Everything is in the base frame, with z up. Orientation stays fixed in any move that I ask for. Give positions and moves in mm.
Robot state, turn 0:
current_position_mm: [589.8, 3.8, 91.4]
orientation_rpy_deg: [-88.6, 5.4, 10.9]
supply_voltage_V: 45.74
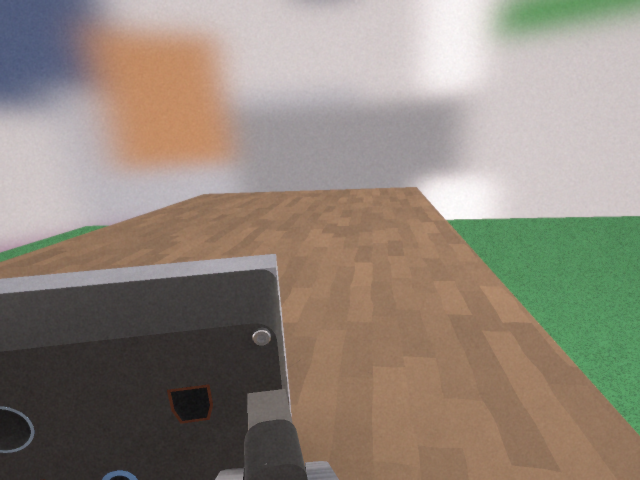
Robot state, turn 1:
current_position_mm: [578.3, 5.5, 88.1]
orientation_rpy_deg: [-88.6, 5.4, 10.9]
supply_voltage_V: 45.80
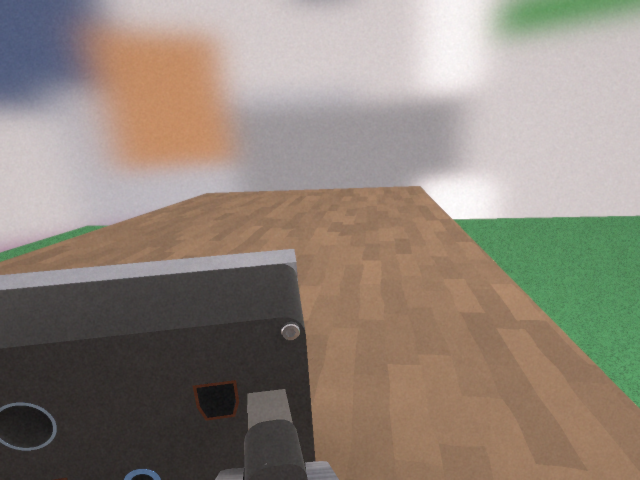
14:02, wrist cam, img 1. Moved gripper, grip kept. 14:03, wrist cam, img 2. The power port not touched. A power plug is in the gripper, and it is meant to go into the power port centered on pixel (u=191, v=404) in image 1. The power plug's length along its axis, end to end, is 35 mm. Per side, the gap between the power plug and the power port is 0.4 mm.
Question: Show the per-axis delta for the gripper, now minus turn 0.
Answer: [-11.5, 1.7, -3.3]

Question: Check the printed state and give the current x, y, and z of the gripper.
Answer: [578.3, 5.5, 88.1]

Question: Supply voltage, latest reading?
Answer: 45.80 V
